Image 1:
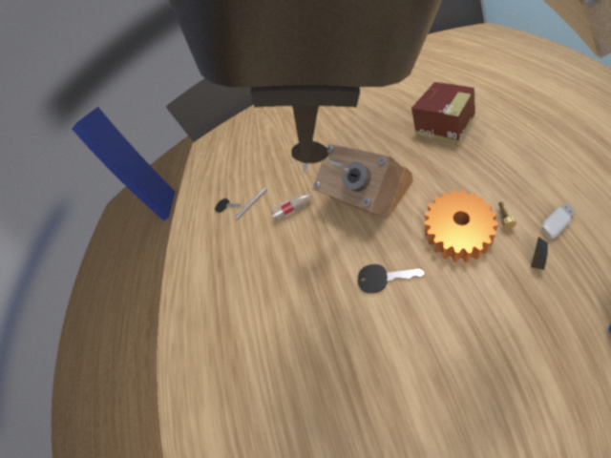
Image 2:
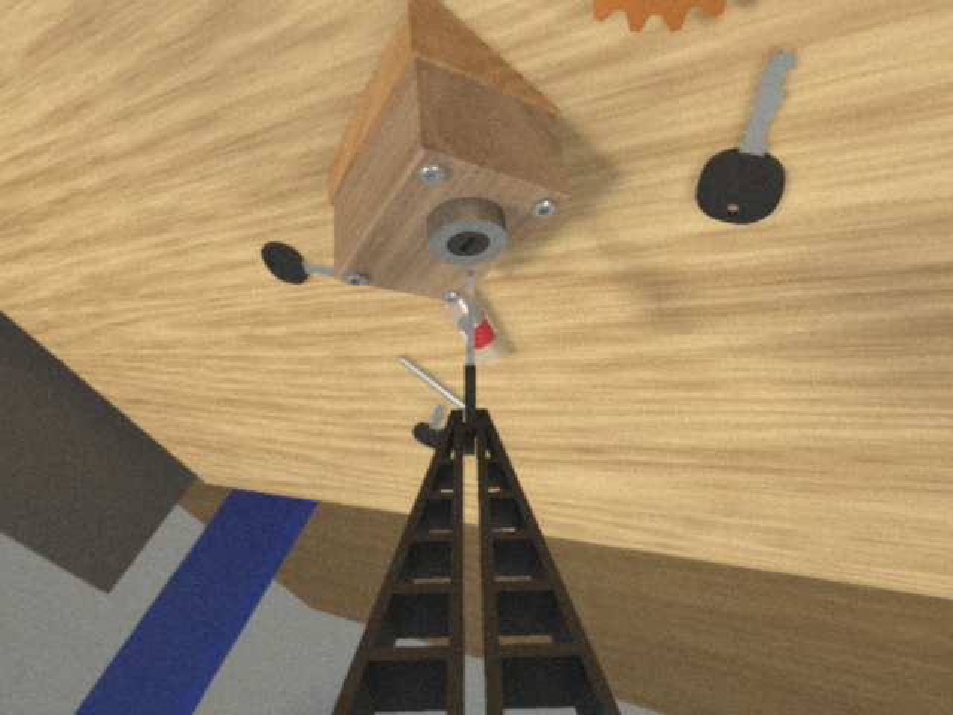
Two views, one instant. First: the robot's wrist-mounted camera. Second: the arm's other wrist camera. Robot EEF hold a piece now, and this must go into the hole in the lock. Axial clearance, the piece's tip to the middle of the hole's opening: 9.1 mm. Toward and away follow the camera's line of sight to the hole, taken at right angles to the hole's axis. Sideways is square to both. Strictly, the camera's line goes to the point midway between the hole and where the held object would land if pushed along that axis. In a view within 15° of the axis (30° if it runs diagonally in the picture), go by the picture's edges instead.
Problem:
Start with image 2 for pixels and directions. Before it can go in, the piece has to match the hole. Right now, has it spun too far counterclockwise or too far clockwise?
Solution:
counterclockwise
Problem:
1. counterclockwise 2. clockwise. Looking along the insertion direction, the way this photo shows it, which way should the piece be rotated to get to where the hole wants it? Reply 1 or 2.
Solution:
2
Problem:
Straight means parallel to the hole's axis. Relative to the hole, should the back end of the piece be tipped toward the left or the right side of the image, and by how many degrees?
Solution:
Toward the right side, 6 degrees
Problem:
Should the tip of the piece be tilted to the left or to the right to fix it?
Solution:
The tip should be tilted to the left.
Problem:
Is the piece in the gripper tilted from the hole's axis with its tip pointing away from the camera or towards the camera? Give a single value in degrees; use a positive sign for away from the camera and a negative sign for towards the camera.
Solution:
-8
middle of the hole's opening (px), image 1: (353, 175)
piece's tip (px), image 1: (348, 171)
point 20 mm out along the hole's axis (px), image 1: (339, 167)
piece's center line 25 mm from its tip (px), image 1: (324, 160)
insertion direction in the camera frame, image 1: [0.66, 0.11, 0.74]
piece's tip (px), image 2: (470, 270)
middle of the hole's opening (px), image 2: (468, 244)
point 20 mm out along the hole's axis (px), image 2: (474, 307)
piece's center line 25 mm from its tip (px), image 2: (470, 358)
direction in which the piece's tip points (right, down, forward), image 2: [0.00, -0.97, 0.25]
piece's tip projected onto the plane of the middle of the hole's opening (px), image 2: (467, 242)
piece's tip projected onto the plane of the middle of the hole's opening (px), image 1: (354, 175)
